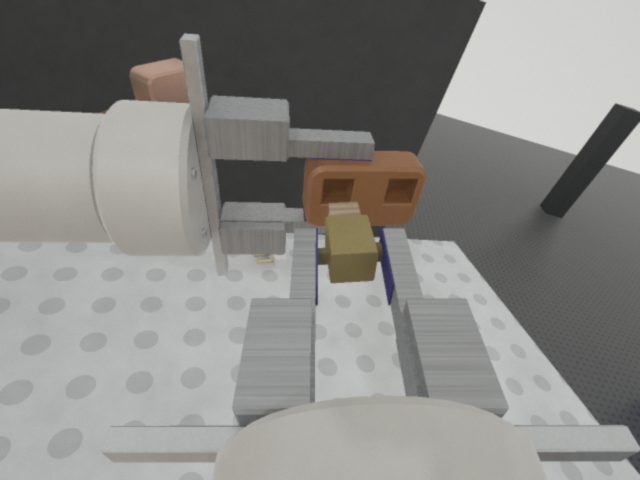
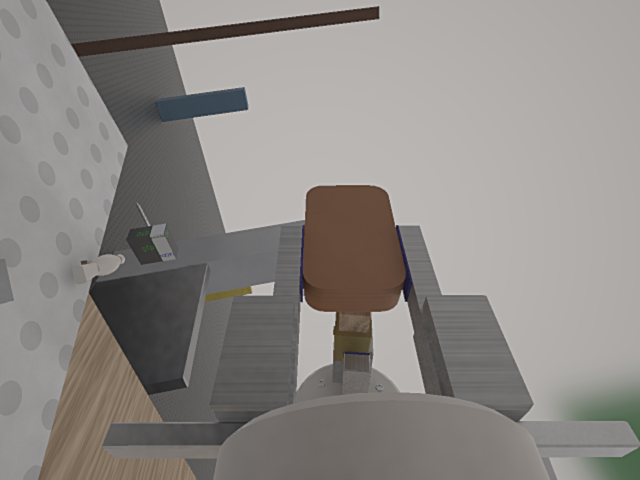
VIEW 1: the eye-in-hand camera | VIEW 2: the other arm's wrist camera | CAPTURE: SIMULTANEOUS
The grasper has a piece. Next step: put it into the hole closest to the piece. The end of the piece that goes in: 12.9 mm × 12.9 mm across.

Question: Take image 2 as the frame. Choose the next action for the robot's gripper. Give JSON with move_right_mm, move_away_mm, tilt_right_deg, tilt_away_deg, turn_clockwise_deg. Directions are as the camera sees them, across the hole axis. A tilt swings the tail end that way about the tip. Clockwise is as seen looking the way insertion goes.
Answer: {"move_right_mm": 1.6, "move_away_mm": 0.4, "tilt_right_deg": 0, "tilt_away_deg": 3, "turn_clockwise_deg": 5}
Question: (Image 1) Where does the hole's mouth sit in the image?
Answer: (337,192)
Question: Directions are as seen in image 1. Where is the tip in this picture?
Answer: (342,213)
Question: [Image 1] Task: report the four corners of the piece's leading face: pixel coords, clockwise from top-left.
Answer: (329,203), (356,201), (354,222), (328,224)
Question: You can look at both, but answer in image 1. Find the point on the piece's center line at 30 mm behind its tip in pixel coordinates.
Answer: (352,261)
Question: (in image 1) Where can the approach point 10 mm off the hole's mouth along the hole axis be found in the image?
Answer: (341,205)
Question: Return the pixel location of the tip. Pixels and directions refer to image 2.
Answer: (355,303)
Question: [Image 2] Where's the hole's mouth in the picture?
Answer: (361,283)
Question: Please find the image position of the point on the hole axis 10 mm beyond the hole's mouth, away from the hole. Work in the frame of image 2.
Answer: (359,297)
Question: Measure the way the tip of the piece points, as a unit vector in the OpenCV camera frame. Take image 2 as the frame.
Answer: [0.00, -0.73, -0.68]
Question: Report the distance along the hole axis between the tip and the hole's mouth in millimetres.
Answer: 13.9 mm
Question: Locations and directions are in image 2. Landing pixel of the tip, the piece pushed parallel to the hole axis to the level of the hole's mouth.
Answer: (357,283)
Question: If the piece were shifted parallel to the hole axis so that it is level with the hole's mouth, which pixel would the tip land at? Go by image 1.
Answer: (337,195)
